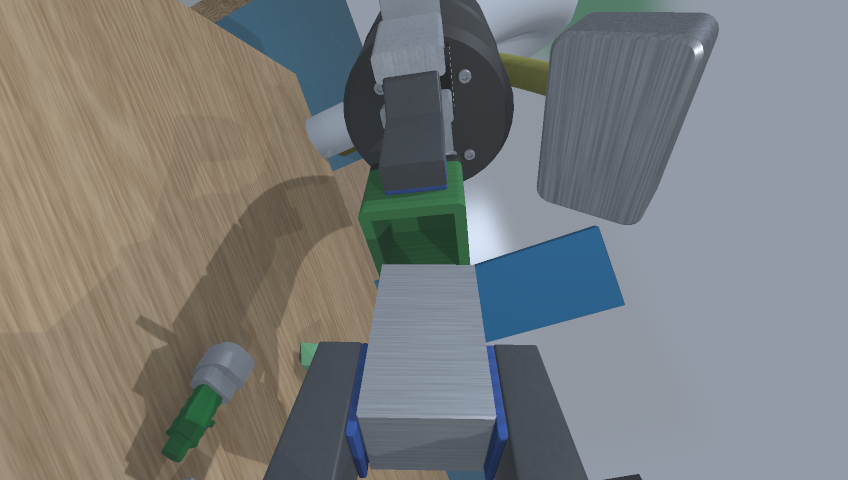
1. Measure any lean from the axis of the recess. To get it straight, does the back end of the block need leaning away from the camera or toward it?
Away from the camera
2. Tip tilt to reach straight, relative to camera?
6° toward the camera.
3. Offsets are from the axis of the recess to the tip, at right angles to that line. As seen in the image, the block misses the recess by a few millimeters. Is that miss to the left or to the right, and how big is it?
To the right, 3 mm
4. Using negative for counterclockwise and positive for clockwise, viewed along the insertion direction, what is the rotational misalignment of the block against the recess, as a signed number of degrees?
+8°
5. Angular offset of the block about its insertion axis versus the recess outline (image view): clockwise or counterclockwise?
clockwise
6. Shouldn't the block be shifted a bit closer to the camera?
No
